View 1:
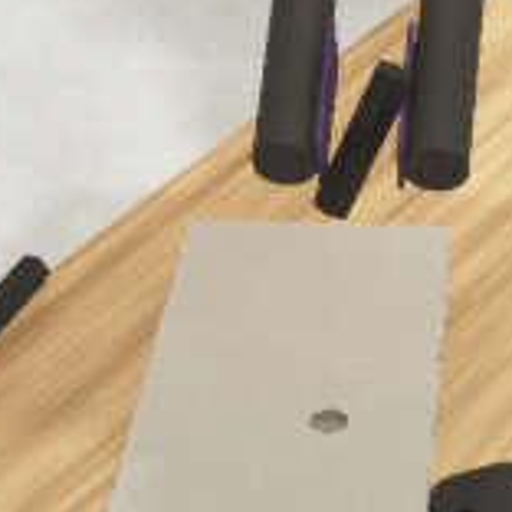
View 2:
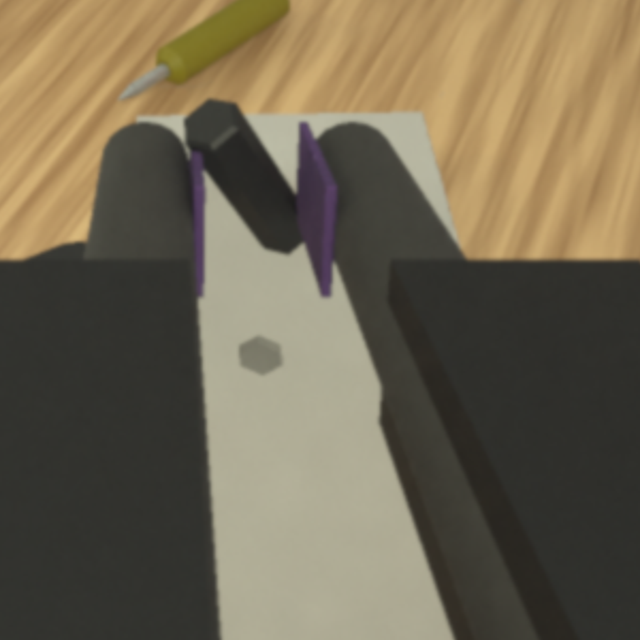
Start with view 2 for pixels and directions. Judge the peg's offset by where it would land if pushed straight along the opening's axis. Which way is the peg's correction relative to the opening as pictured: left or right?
Left
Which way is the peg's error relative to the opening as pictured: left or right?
Right
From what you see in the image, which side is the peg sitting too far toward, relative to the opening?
The right
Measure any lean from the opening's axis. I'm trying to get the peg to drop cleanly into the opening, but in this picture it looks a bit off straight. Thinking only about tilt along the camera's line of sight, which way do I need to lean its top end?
Away from the camera
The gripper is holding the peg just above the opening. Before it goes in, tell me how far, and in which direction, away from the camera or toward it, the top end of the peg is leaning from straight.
15 degrees, toward the camera
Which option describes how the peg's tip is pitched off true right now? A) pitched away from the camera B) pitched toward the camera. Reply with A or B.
A
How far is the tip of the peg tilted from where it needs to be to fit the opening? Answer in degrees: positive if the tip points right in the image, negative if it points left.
+23°
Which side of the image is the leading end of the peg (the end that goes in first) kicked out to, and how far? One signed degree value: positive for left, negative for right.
-23°
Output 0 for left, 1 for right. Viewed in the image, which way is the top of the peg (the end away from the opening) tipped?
0
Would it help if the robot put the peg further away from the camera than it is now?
Yes
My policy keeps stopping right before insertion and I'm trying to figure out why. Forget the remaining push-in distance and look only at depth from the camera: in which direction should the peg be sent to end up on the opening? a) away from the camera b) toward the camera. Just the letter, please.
a
